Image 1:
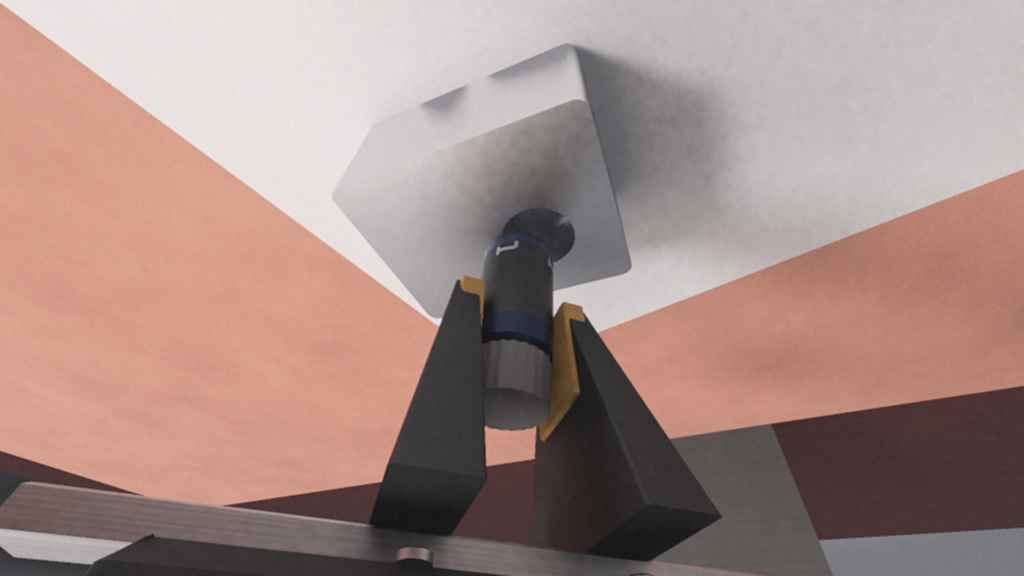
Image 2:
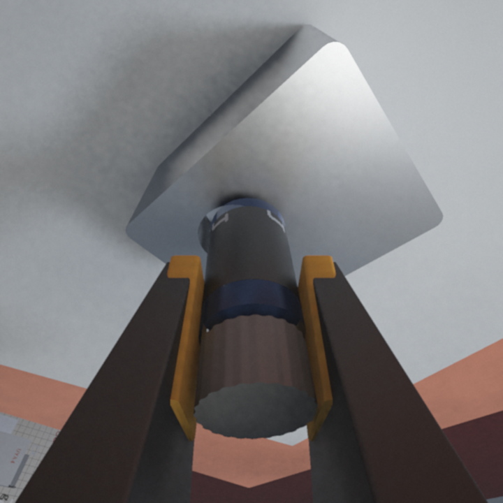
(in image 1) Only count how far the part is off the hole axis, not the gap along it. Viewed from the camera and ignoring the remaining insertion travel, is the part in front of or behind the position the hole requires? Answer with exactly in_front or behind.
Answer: behind
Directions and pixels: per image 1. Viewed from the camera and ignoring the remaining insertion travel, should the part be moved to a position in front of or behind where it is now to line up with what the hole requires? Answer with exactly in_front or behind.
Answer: in_front
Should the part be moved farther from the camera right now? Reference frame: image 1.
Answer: No
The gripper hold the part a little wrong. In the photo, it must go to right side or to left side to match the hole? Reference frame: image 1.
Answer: Right side
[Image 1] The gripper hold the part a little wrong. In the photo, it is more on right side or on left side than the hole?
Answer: Left side
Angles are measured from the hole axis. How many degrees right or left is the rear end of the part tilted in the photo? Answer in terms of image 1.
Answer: 2° left.
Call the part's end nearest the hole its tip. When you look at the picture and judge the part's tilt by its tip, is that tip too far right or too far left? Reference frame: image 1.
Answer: The tip is too far right.
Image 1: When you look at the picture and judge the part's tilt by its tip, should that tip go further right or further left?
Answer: The tip should go further left.
